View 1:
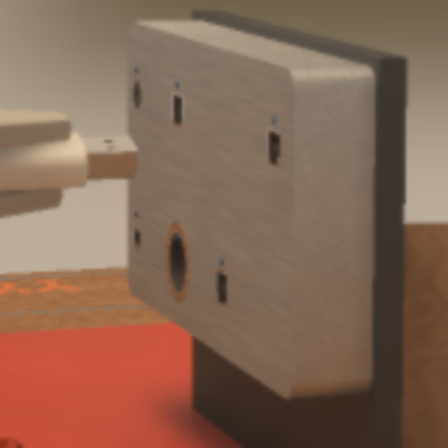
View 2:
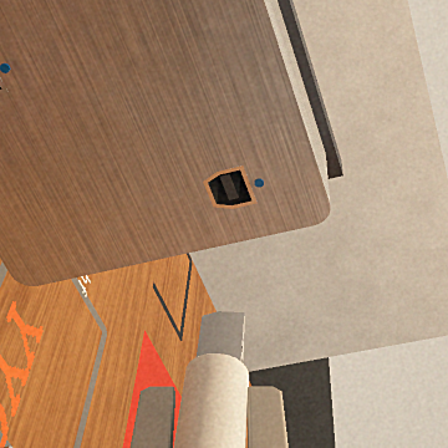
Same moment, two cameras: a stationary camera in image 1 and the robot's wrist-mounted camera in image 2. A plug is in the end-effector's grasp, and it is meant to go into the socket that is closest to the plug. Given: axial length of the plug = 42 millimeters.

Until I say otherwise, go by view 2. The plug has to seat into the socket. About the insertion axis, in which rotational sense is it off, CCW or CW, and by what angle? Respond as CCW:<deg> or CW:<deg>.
CW:18.2
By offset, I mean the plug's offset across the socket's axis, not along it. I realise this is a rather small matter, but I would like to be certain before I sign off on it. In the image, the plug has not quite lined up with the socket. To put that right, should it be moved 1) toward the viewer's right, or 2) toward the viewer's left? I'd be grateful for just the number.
2
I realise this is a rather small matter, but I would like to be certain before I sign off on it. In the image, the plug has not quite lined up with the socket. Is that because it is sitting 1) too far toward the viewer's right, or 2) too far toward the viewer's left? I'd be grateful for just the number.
1
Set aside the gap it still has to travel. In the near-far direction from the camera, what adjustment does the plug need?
Move it nearer the camera.
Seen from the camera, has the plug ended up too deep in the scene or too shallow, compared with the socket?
Too deep
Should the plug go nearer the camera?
Yes
